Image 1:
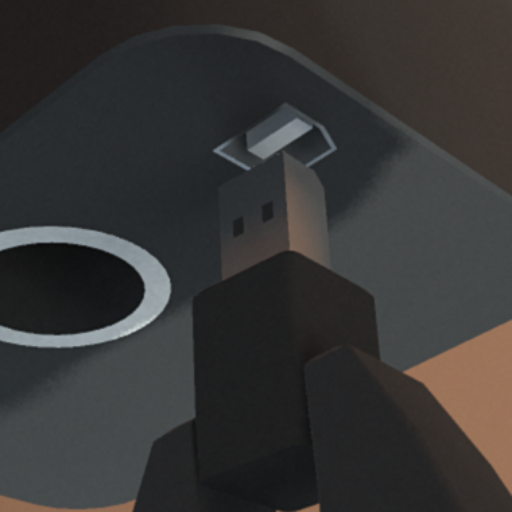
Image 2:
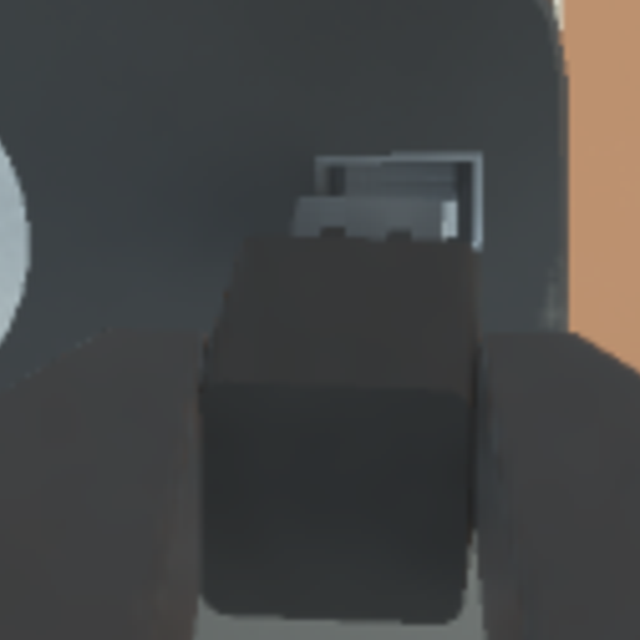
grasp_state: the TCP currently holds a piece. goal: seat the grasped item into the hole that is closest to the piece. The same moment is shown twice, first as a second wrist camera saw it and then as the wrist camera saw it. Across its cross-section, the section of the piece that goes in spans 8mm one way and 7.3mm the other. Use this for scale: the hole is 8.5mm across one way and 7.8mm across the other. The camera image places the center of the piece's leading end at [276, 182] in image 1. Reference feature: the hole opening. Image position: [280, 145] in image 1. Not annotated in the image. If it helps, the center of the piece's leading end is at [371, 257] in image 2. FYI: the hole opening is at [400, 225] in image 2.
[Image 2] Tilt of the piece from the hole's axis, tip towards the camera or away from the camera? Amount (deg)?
Towards, 1°
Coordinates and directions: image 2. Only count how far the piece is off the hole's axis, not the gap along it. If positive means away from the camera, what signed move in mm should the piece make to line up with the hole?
-1 mm
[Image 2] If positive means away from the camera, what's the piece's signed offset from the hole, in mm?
+1 mm
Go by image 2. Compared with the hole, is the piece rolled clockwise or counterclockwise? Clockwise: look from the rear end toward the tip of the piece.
Clockwise
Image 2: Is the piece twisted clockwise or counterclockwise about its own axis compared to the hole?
Clockwise
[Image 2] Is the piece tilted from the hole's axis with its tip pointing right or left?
Right
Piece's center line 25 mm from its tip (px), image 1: [292, 427]
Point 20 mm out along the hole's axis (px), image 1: [299, 331]
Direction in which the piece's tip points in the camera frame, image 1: [-0.08, -0.89, 0.45]
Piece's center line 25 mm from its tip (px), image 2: [340, 458]
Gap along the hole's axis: 3 mm
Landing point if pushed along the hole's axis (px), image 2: [371, 238]
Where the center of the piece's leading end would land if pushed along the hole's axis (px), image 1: [273, 157]
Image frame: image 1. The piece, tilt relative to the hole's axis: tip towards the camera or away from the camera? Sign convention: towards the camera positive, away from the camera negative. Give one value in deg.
2
